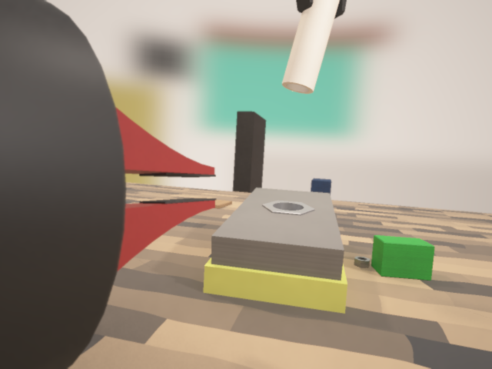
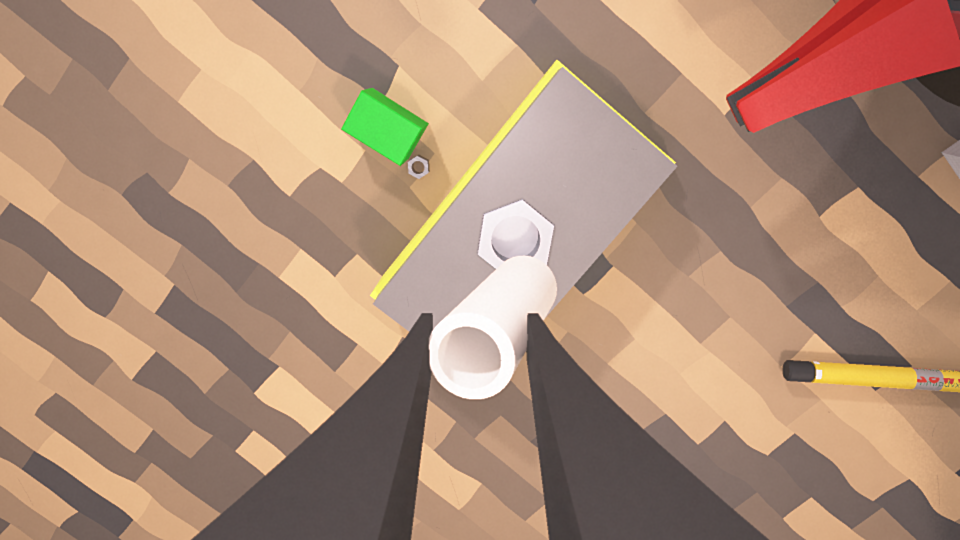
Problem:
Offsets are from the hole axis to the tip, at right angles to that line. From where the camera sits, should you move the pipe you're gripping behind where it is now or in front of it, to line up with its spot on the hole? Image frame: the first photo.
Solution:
In front
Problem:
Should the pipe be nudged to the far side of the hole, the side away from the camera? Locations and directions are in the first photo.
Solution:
No
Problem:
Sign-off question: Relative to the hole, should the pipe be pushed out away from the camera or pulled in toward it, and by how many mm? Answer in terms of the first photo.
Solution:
In toward the camera, 1 mm
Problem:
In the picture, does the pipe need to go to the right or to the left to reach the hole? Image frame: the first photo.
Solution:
It needs to go to the left.
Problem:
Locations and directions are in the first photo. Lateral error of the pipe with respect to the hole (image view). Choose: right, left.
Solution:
Right
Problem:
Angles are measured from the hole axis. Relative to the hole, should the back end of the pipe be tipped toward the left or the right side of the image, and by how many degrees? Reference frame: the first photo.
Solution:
Toward the left side, 12 degrees
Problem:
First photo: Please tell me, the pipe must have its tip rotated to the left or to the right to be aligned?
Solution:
To the right.
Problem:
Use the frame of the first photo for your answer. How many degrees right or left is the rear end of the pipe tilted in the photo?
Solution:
12° right.
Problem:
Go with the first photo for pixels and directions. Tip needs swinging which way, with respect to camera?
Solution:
Away from the camera.
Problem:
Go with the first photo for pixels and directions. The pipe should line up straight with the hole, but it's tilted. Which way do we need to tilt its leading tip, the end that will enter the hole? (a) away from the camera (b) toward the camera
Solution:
a
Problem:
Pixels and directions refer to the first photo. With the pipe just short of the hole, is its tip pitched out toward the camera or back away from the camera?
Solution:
Out toward the camera
